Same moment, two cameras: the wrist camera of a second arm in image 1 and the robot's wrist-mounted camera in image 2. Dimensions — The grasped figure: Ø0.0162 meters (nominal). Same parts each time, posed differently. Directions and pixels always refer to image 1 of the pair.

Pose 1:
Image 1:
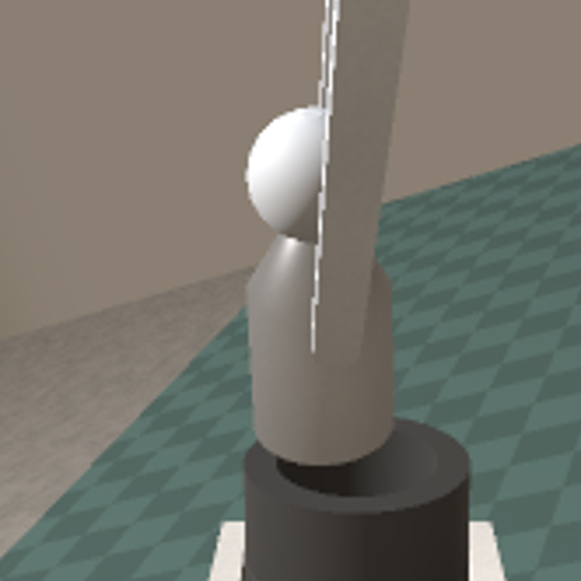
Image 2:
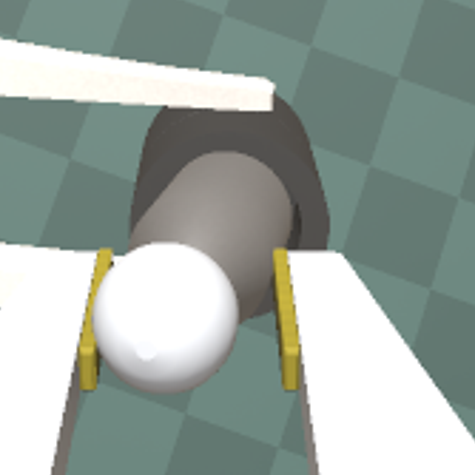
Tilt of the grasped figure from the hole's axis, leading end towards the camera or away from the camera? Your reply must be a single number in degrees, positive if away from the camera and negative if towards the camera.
12
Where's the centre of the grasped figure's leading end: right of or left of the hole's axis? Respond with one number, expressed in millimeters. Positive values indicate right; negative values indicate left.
-3.8
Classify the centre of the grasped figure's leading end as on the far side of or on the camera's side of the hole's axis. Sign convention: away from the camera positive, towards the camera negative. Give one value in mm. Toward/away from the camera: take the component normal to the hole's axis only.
-0.2
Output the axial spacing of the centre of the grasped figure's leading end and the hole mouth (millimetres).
4.4 mm

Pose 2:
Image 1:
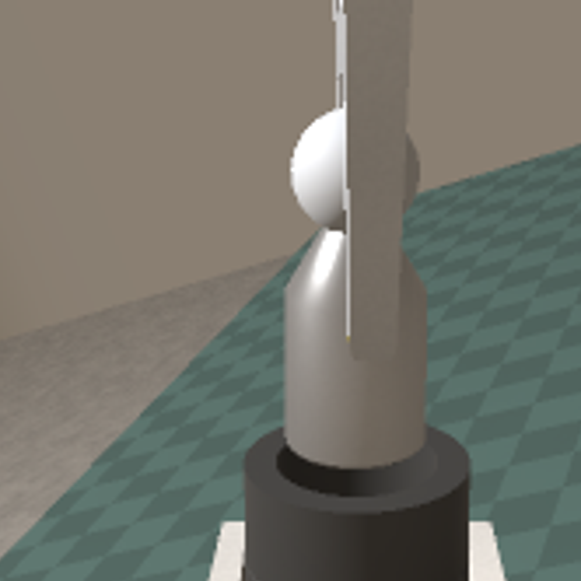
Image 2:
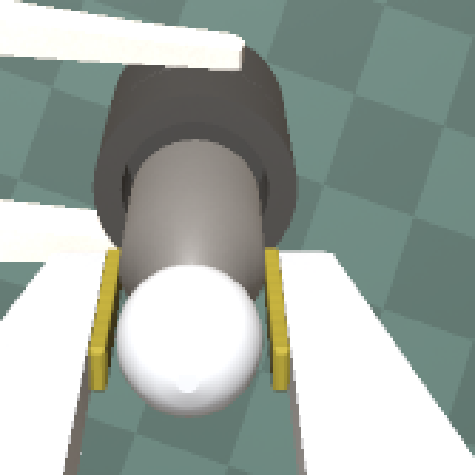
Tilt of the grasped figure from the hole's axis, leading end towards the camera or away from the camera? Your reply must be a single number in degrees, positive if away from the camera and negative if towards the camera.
0
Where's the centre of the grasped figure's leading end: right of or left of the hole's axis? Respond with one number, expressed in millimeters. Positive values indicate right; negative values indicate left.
-0.1
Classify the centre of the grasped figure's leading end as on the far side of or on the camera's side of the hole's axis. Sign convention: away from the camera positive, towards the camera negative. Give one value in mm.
0.0
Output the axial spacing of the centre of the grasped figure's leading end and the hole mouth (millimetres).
2.4 mm

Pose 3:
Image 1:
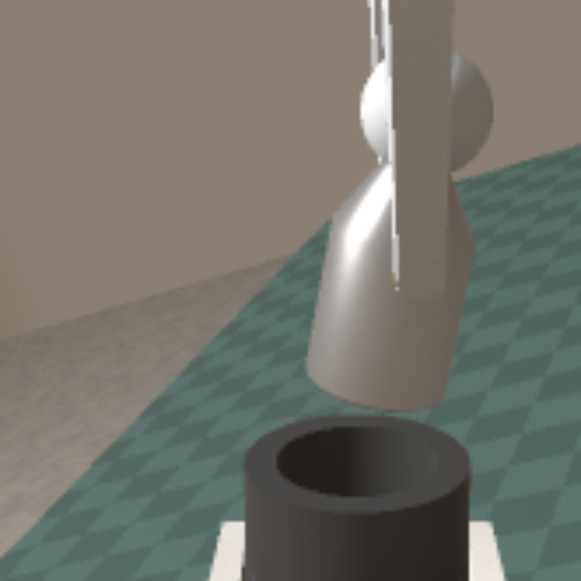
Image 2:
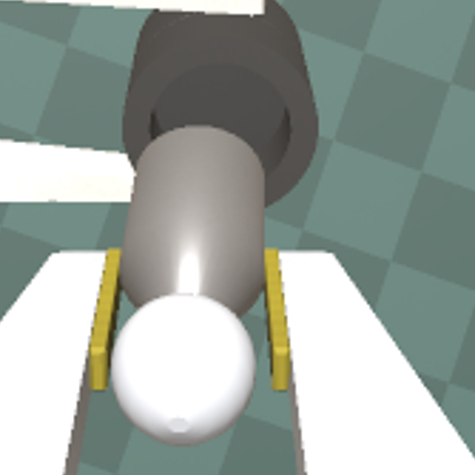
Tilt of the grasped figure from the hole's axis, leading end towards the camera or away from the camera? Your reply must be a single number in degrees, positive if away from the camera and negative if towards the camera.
2
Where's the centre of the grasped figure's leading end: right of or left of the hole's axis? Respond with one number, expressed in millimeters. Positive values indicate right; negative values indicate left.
2.1
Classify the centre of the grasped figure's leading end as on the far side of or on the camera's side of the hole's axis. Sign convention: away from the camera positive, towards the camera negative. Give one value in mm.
-2.5
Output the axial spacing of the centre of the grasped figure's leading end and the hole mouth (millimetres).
10.5 mm

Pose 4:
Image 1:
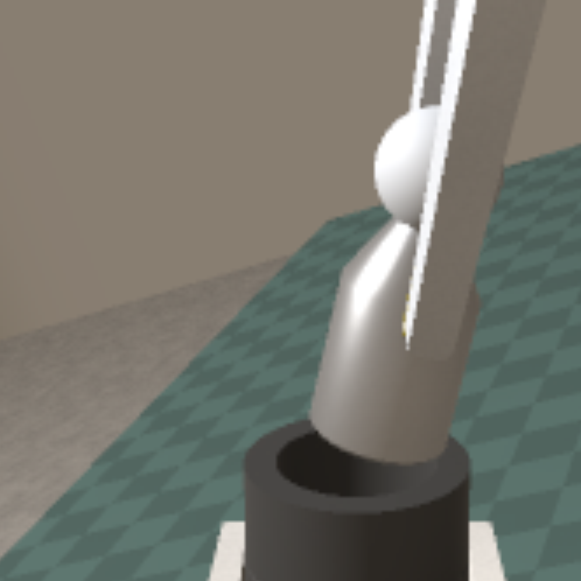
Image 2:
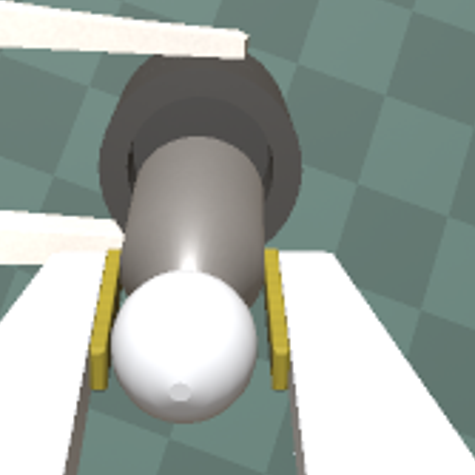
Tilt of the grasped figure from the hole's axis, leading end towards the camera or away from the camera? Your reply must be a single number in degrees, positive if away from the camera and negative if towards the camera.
1
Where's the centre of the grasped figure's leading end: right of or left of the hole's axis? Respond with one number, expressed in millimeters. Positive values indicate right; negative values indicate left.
2.3
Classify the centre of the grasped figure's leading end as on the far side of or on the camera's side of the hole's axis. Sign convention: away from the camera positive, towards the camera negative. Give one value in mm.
0.0
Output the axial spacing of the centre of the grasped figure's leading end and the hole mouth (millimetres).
3.4 mm

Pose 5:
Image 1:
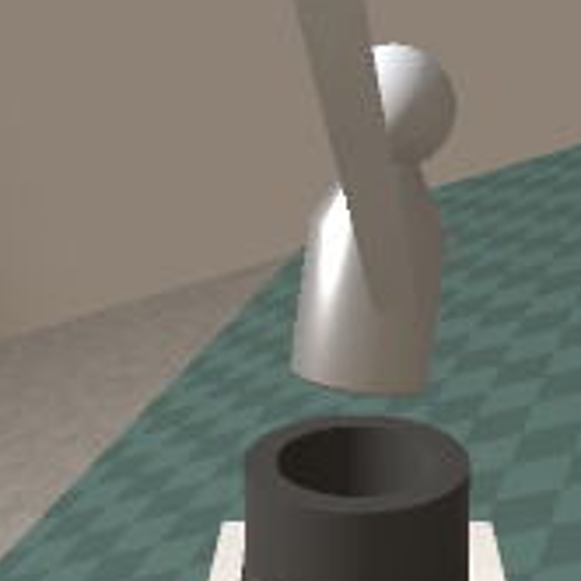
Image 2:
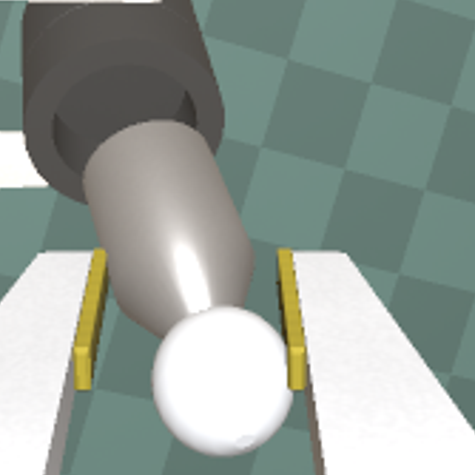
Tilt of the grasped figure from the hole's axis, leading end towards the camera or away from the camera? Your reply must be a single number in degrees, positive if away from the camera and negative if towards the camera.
-8
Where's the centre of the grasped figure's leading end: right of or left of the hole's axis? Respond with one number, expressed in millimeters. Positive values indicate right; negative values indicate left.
0.3
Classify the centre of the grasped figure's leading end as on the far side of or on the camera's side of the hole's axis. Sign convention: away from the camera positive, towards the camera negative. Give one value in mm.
1.8
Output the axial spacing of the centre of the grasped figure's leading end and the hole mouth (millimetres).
9.1 mm

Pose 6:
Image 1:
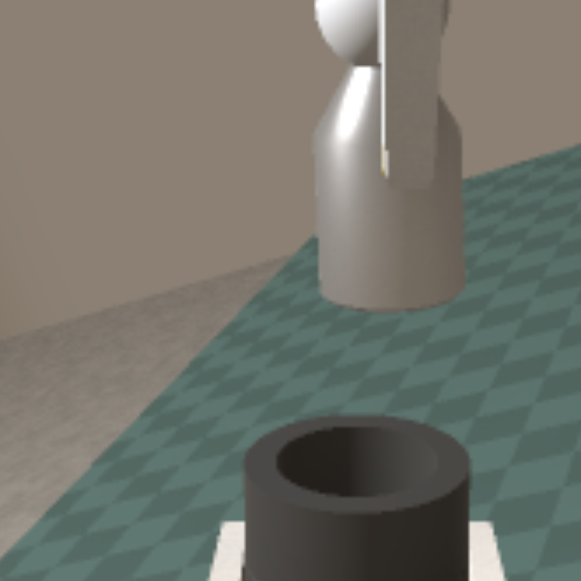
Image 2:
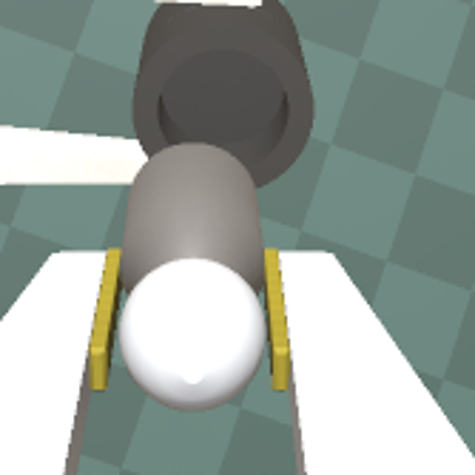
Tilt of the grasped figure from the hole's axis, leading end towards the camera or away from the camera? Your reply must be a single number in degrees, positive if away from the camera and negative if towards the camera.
-1
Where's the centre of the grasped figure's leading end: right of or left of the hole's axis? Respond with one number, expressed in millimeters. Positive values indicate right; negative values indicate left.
4.0
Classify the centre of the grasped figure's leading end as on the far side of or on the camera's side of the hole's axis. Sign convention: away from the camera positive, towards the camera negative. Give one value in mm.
-3.8
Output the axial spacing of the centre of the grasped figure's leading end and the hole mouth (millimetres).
21.6 mm
